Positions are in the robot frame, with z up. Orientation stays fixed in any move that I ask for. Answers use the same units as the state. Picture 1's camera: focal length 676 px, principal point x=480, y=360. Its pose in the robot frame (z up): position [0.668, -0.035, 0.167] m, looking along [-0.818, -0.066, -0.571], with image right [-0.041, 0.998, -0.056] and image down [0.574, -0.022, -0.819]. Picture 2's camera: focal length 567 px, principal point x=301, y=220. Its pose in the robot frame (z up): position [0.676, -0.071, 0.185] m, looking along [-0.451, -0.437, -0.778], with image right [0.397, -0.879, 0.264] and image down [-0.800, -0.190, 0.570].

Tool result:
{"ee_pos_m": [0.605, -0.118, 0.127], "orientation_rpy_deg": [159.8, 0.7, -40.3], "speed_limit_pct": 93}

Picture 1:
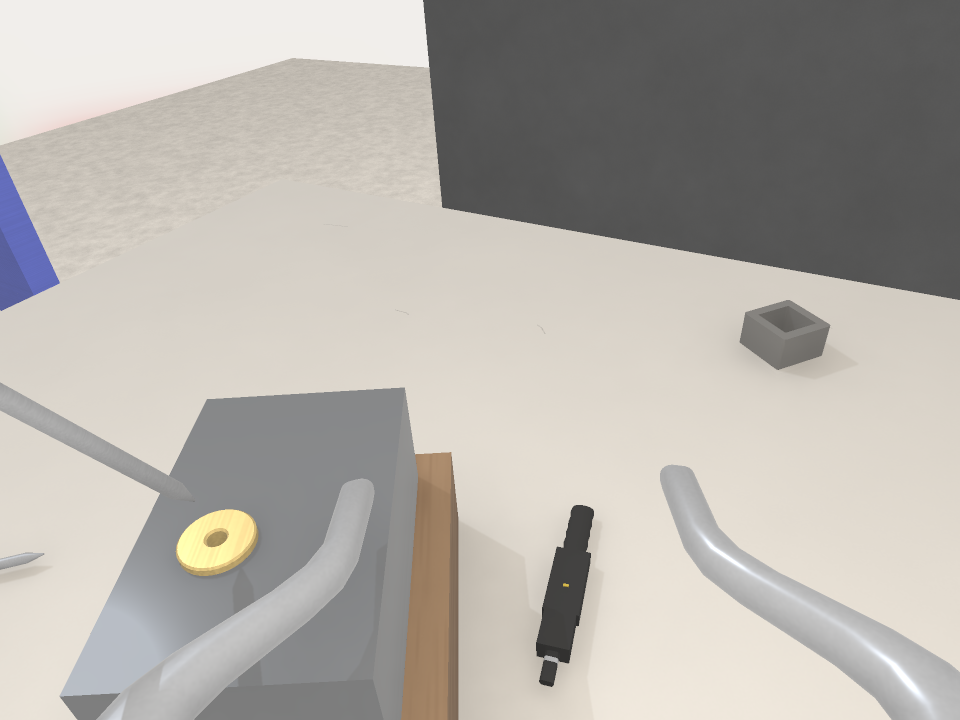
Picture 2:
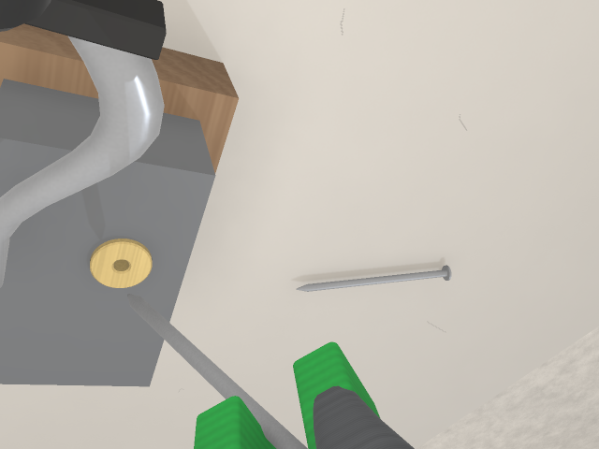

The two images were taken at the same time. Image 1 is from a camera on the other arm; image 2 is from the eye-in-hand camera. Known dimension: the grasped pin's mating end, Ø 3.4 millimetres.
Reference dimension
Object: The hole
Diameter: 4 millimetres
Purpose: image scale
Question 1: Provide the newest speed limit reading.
93%
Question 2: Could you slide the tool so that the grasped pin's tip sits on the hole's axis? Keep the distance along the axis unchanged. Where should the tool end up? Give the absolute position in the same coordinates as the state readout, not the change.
[0.605, -0.116, 0.127]
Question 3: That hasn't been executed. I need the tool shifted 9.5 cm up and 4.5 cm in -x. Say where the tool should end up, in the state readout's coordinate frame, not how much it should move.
[0.560, -0.118, 0.222]
